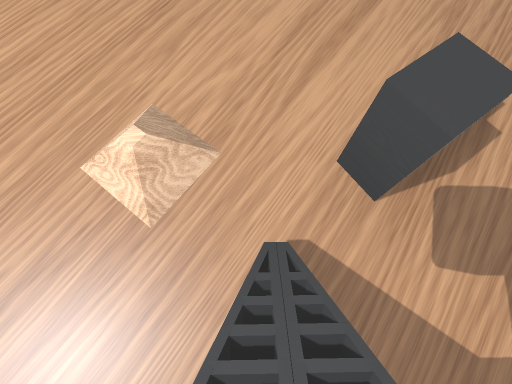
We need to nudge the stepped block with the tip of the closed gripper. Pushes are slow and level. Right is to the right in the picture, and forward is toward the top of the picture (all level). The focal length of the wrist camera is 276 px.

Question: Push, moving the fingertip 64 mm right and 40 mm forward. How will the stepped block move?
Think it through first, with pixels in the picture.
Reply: The push goes from [275, 254] to [401, 172].
In the picture, it goes mostly right.
The center of mass is at [419, 125]. Projected to the push's height, it's at [406, 139].
The push's line passes below the center of mass.
Pushing right, below the center of mass, turns it counterclockwise.
Answer: It slides, and turns counterclockwise by about 10° (seen from above).

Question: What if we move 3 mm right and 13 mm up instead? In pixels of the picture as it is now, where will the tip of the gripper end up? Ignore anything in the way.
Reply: [284, 249]

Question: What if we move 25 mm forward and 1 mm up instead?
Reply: [274, 200]

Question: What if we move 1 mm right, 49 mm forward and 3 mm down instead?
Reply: [274, 158]

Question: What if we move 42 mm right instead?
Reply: [369, 254]
